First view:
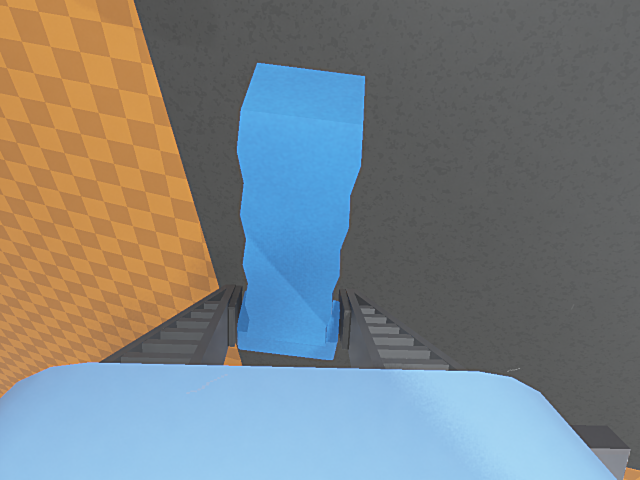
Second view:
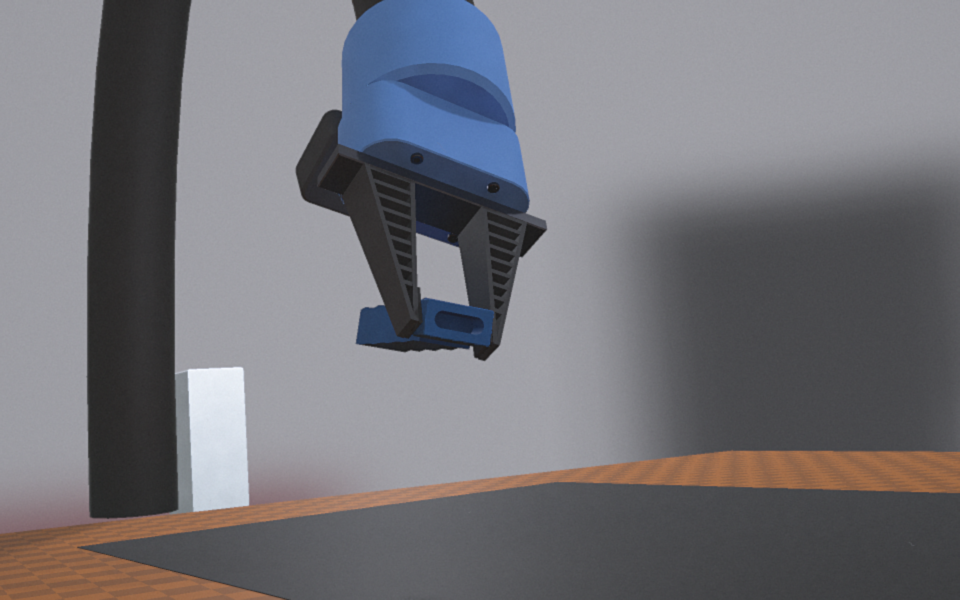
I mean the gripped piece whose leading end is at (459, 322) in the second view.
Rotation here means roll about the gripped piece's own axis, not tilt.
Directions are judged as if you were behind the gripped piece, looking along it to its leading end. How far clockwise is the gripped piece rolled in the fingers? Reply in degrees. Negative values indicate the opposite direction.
5.4
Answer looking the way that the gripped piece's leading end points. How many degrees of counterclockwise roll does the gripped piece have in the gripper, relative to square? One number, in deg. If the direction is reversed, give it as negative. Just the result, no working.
-5.4
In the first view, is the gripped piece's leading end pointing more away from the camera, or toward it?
away
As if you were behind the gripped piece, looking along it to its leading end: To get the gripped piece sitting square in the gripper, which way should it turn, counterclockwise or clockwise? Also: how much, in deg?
5.4° counterclockwise
